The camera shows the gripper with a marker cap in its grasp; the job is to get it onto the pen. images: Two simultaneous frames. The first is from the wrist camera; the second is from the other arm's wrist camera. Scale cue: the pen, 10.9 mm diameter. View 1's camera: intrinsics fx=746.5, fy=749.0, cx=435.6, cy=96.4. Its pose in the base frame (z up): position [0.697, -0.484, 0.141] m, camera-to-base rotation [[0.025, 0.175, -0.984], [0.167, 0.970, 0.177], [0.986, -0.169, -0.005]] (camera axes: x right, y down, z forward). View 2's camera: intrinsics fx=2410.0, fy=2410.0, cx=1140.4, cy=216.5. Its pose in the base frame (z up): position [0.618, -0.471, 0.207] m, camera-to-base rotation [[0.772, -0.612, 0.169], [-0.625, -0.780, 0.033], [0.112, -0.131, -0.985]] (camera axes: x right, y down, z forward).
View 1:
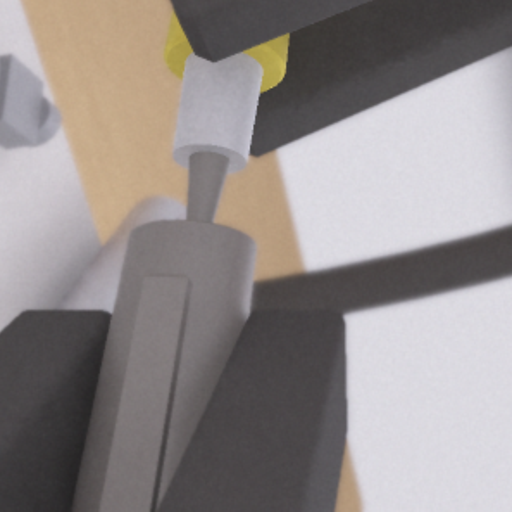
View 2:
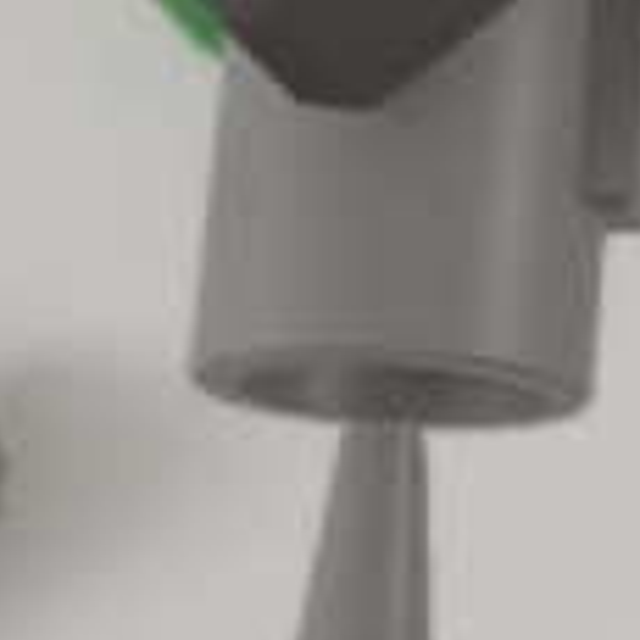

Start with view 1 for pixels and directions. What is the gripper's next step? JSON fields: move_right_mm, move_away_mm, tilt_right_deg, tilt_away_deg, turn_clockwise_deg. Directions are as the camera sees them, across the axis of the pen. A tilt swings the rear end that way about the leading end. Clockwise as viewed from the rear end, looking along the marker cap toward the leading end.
{"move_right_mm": 0.3, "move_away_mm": 0.1, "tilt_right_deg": 0, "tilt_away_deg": 0, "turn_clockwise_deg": 0}
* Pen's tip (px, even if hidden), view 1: (198, 228)
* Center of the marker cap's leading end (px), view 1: (194, 240)
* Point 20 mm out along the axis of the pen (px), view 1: (171, 395)
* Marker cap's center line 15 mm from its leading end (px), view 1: (174, 364)
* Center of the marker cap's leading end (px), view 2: (394, 396)
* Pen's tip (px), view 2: (384, 433)
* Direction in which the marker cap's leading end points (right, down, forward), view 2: [-0.01, 0.96, -0.27]
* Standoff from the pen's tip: 1.6 mm
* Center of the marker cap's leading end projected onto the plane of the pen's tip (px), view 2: (390, 434)
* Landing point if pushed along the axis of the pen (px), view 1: (196, 228)
